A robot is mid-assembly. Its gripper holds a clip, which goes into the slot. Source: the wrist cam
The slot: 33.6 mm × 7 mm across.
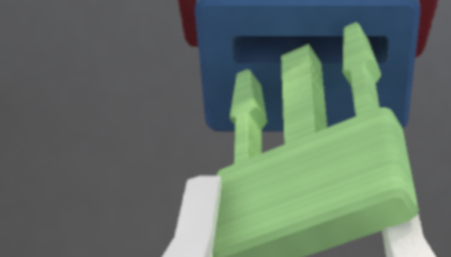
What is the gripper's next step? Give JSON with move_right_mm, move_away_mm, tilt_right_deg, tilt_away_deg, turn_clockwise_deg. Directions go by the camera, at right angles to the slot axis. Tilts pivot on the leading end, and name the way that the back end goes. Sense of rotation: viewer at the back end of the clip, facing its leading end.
{"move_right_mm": 2.0, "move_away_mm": -1.3, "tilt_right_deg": -2, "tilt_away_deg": -8, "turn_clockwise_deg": 27}
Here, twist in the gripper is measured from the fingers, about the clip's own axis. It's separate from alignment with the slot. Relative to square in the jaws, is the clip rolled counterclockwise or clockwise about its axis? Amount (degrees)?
27 degrees counterclockwise
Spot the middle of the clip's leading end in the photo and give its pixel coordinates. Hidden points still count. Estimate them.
(301, 58)
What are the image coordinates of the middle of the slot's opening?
(310, 49)
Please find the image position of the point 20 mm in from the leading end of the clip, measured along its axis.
(305, 122)
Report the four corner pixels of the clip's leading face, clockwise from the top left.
(235, 74), (357, 21), (368, 41), (249, 92)
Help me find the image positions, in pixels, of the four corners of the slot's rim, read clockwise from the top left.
(231, 35), (389, 35), (386, 63), (233, 63)
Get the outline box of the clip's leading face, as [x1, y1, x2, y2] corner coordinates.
[235, 21, 368, 92]
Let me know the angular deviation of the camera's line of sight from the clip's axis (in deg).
39
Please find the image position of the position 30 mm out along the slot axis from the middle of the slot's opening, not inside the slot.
(312, 133)
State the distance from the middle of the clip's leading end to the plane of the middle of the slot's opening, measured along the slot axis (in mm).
1.3
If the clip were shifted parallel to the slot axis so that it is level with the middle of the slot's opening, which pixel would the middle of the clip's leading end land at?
(301, 55)
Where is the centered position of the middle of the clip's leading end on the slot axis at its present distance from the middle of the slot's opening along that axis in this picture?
(310, 53)
